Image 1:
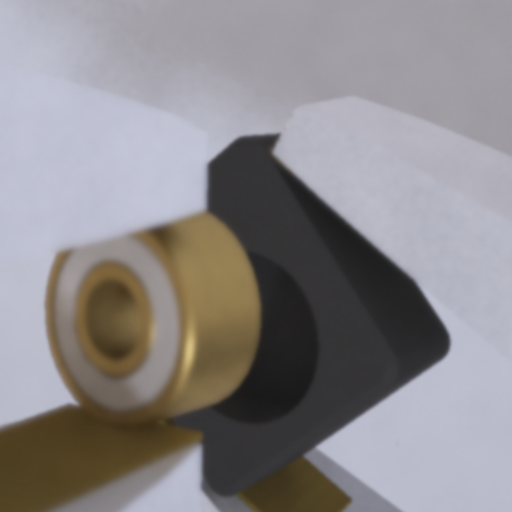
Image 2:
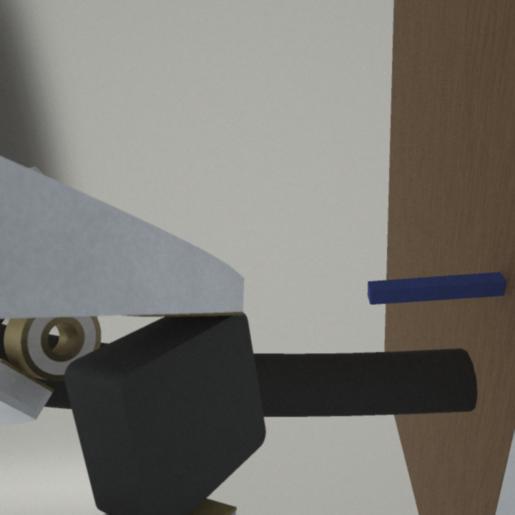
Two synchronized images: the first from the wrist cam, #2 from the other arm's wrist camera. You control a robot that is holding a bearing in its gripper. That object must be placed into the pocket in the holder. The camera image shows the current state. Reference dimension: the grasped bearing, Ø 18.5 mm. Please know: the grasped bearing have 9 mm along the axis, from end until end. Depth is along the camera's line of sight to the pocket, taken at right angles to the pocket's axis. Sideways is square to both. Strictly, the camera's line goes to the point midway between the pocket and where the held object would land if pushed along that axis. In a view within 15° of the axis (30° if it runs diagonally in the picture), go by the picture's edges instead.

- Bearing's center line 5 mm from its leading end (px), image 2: (53, 337)
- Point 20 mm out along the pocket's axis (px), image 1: (138, 373)
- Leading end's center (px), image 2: (63, 338)
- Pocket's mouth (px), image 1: (243, 336)
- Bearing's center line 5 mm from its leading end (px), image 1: (145, 312)
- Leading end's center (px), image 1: (183, 304)
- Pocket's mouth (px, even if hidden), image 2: (135, 405)
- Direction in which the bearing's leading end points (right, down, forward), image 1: [0.64, 0.08, 0.77]
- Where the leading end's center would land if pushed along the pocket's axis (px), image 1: (301, 271)
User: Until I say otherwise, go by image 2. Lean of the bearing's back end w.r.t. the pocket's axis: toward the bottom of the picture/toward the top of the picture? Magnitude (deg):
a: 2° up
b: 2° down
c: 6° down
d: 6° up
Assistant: b
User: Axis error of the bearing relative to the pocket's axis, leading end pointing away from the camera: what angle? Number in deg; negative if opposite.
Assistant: -7
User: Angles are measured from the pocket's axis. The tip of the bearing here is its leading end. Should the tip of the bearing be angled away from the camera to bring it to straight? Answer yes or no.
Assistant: yes
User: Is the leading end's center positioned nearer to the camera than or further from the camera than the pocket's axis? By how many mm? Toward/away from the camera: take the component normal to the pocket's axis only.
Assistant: Nearer, 5 mm
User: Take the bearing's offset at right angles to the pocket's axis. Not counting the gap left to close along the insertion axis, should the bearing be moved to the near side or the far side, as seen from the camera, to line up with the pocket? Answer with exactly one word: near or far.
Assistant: far
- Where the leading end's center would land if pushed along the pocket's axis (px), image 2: (131, 350)
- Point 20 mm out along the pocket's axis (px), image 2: (75, 389)
